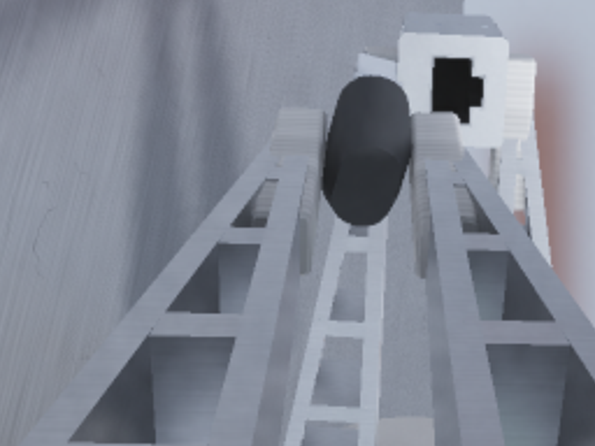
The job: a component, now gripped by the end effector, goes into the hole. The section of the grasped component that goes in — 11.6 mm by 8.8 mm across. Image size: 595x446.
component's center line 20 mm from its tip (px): (367,136)
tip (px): (369,86)
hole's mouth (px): (451,90)
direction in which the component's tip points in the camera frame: [-0.01, -0.34, 0.94]
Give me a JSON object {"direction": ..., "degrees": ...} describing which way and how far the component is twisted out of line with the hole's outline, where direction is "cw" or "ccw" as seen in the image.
{"direction": "cw", "degrees": 13.7}
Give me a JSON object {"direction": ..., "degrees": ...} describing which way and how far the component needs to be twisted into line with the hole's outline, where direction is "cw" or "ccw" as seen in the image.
{"direction": "ccw", "degrees": 13.7}
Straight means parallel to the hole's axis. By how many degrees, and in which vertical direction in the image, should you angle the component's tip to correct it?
12.3° down
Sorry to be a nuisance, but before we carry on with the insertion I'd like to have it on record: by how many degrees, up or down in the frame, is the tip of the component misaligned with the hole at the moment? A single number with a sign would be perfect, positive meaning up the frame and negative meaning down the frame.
+12.3°
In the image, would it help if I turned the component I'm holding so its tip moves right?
Yes
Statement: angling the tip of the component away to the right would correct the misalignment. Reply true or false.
true
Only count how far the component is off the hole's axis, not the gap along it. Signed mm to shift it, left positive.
-14.6 mm
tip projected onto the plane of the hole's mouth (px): (370,82)
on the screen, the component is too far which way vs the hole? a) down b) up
b
